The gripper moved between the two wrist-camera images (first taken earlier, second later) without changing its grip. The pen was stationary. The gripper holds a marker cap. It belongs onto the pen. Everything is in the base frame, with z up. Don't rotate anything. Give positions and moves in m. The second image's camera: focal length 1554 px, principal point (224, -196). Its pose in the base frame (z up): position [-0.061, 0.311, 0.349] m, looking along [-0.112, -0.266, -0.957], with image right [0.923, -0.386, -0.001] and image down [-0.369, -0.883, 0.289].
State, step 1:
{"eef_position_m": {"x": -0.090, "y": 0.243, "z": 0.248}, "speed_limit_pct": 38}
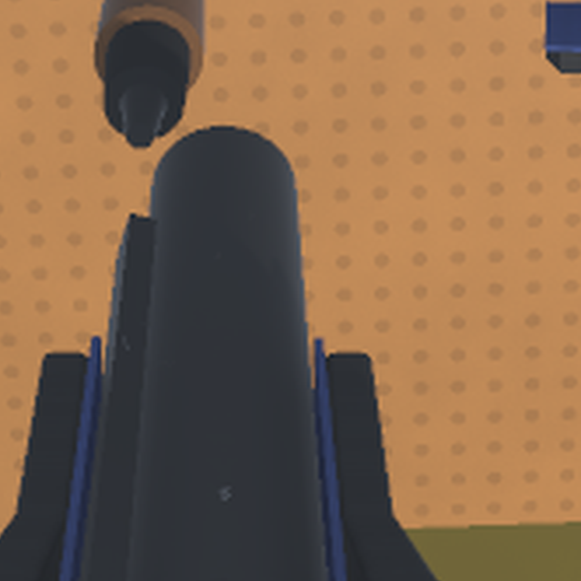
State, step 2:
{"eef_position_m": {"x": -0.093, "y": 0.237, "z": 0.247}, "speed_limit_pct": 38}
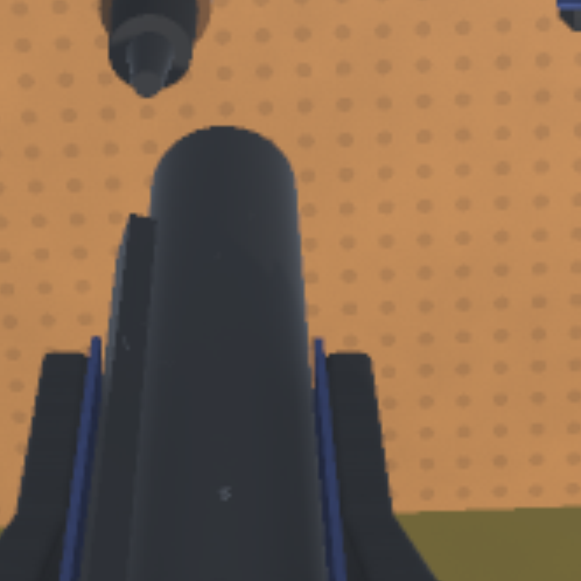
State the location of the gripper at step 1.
{"x": -0.090, "y": 0.243, "z": 0.248}

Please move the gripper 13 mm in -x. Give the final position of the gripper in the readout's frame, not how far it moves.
{"x": -0.106, "y": 0.237, "z": 0.247}

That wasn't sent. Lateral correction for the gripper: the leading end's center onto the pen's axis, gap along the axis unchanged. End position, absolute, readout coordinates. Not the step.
{"x": -0.097, "y": 0.247, "z": 0.247}
